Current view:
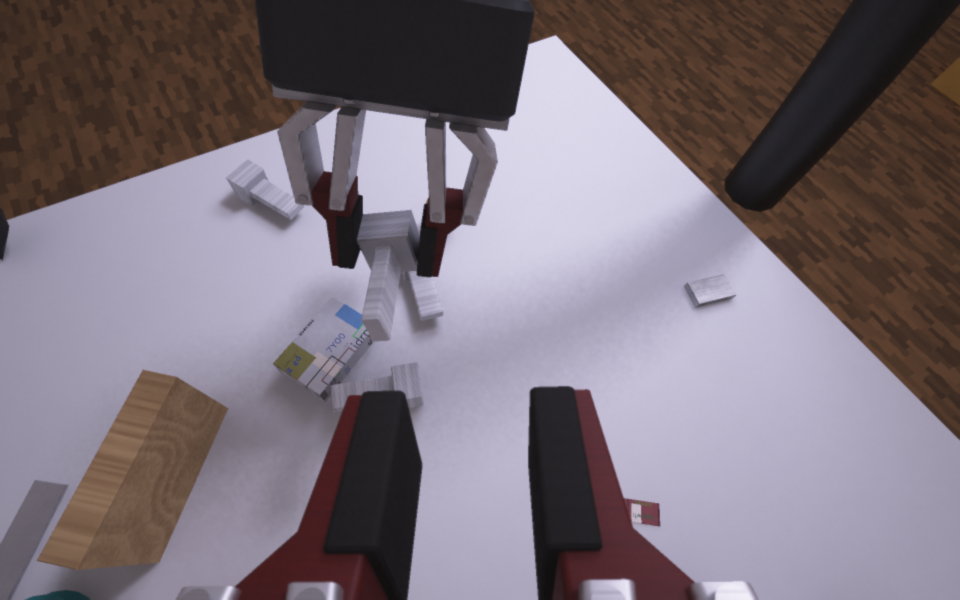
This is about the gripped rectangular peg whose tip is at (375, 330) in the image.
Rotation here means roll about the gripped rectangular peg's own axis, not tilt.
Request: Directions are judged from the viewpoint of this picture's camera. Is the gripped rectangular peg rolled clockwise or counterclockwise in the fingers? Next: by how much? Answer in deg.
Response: 16 degrees counterclockwise
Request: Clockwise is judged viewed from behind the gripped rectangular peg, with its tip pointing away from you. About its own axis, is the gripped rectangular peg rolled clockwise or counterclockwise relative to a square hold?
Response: clockwise
